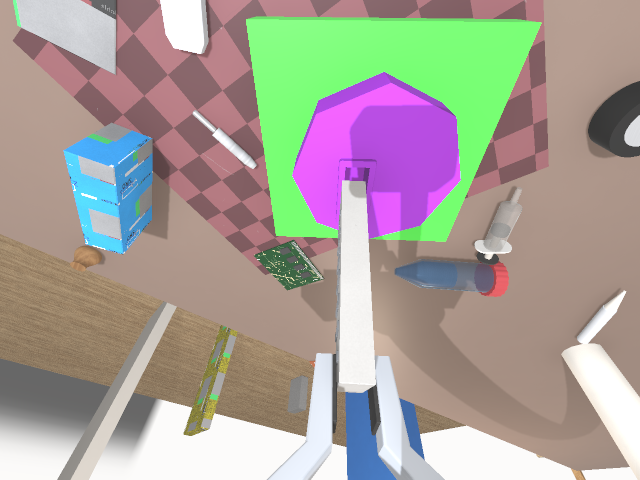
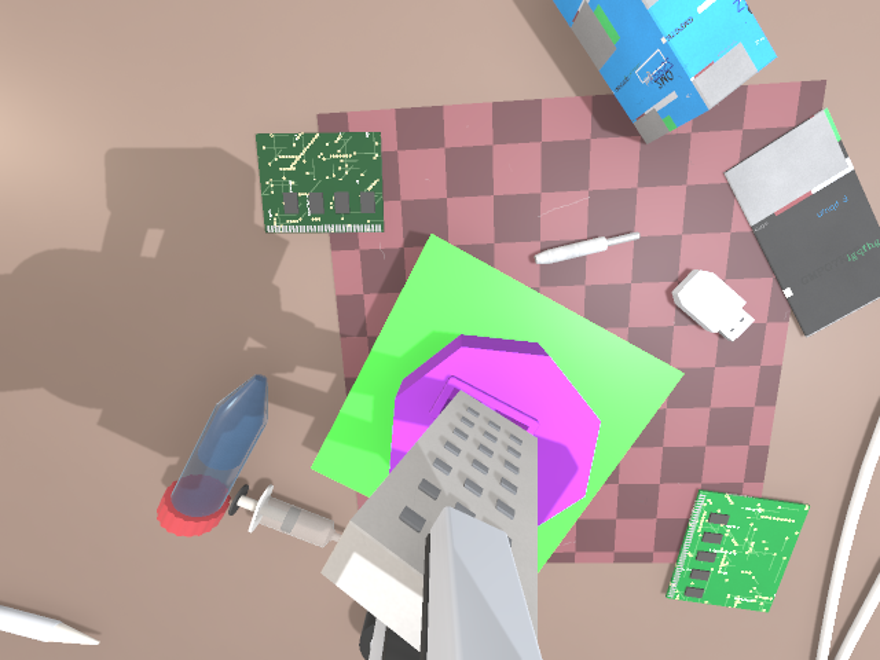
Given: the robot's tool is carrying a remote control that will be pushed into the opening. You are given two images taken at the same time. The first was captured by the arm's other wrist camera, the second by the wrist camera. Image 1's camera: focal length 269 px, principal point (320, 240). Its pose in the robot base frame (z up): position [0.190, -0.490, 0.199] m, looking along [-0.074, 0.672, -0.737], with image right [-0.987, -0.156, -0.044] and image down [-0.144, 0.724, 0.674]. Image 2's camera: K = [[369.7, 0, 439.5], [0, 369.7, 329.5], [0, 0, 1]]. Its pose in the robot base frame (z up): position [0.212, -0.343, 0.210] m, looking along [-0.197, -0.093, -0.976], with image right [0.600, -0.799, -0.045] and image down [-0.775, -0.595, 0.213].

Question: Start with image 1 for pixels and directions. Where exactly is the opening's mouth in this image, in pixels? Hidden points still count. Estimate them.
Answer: (354, 195)

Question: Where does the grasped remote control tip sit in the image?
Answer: (350, 203)

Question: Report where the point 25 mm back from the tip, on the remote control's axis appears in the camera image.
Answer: (351, 237)

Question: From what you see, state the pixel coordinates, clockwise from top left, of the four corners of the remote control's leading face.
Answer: (342, 180), (365, 180), (357, 222), (338, 221)

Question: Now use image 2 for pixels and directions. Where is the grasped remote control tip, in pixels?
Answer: (490, 425)

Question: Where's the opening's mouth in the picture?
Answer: (484, 419)

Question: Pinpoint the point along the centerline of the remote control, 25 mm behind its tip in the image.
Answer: (482, 447)

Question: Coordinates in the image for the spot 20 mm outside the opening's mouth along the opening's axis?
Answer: (487, 442)

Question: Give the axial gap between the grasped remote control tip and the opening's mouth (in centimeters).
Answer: 0.94

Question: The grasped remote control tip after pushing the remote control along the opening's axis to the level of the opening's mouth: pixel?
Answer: (488, 415)

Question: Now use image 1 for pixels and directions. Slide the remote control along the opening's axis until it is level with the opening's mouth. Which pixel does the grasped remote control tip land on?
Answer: (350, 194)

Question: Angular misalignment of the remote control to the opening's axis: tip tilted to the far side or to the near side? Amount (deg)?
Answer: 14° to the near side

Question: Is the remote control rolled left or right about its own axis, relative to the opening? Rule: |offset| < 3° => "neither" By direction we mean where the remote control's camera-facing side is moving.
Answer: neither

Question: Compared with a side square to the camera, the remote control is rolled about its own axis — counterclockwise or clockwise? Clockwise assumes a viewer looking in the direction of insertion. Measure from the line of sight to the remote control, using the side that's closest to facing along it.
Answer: Clockwise

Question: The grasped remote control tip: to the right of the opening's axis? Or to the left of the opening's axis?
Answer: Left

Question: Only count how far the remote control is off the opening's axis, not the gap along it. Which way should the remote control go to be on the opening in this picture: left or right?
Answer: right

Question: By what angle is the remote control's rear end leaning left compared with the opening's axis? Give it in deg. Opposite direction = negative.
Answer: 3

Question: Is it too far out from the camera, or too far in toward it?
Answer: Too far in toward the camera, 1.2 mm.

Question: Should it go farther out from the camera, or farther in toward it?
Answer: Farther out from the camera, 1.2 mm.
